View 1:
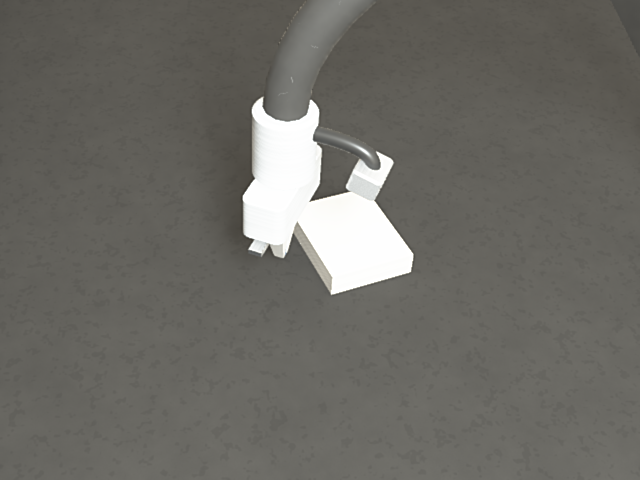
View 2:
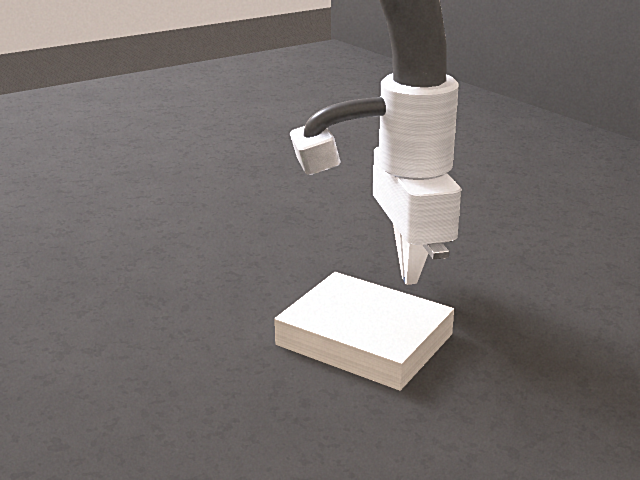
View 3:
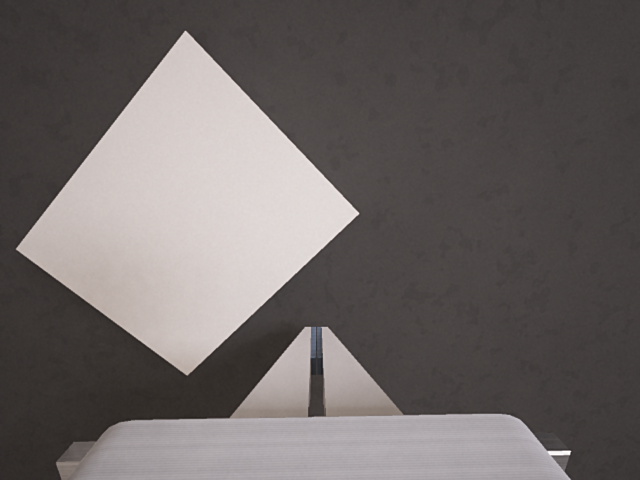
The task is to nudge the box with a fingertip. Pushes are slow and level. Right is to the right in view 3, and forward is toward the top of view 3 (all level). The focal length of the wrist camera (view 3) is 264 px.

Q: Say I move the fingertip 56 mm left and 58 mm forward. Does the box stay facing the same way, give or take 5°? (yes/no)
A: yes

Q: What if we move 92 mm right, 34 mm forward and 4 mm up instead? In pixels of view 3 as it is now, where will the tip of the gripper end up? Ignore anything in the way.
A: [525, 271]

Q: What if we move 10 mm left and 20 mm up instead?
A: [291, 364]
